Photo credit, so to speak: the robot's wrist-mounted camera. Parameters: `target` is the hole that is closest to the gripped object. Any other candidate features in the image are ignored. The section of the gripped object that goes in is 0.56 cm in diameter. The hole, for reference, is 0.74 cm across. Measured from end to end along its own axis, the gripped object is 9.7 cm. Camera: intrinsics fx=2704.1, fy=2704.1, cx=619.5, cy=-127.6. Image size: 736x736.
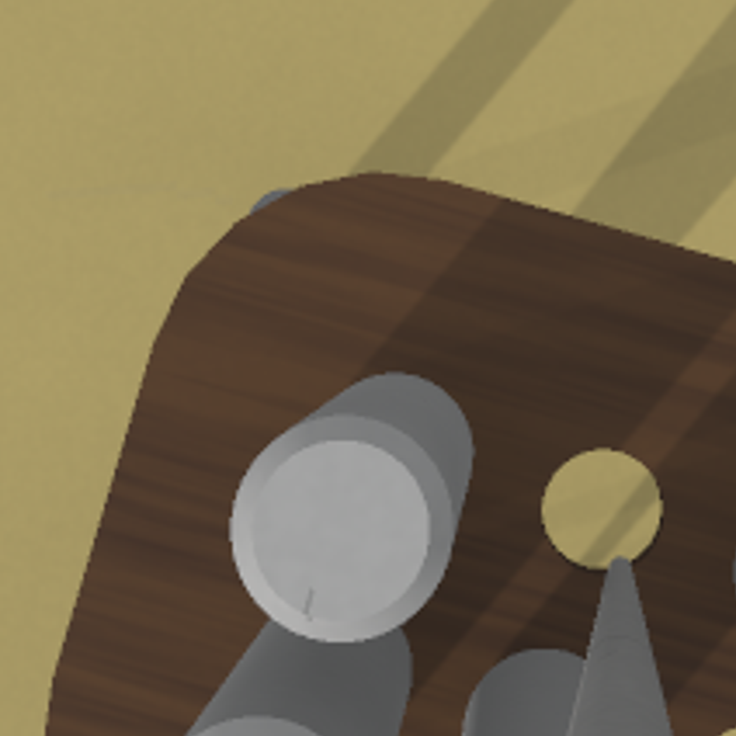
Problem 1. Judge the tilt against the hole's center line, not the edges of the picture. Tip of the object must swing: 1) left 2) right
1
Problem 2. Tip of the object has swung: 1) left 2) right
2
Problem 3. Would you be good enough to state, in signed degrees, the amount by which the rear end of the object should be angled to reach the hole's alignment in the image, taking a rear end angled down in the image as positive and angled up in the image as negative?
-6°
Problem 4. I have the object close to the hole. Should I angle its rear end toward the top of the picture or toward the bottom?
Top
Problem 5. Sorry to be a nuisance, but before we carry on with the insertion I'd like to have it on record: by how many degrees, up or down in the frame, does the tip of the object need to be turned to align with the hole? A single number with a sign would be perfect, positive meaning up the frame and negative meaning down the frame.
-6°
